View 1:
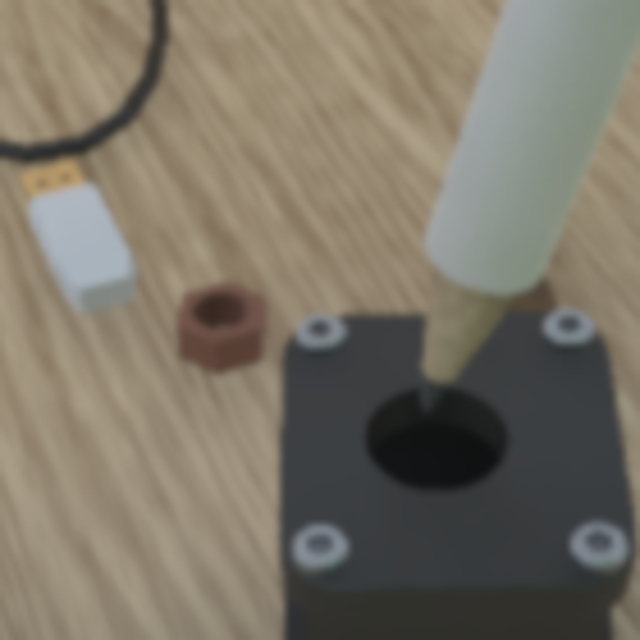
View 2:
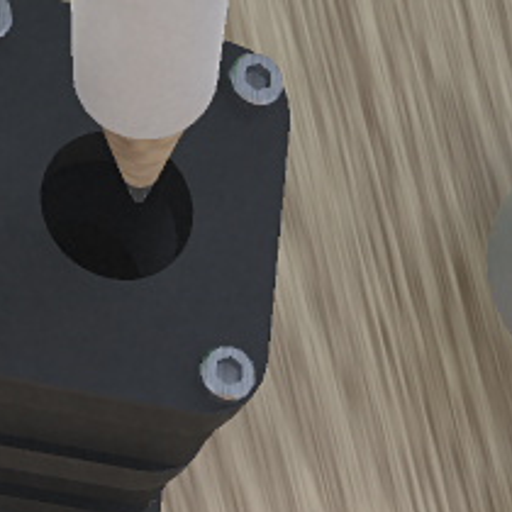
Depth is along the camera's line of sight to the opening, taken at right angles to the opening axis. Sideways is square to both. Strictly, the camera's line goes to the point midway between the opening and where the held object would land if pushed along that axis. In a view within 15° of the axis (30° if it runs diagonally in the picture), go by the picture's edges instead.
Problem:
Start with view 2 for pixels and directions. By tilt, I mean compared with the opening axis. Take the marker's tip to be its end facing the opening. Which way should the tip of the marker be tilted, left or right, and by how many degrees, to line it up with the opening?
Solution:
Left, 12 degrees
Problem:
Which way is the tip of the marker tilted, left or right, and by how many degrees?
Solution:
Right, 12 degrees
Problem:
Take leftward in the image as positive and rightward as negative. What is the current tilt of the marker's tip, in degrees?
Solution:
-12°
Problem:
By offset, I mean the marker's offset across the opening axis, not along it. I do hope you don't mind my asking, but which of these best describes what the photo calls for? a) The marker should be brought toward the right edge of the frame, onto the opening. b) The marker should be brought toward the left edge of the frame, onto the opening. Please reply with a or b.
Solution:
b
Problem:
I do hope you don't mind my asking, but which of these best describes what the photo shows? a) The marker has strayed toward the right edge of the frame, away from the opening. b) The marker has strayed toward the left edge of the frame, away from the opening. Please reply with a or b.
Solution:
a
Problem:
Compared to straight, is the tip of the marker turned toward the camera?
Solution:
No
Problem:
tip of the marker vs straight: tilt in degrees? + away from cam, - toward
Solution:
+6°
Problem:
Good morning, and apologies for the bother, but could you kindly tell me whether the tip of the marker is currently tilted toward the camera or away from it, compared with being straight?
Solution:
Away
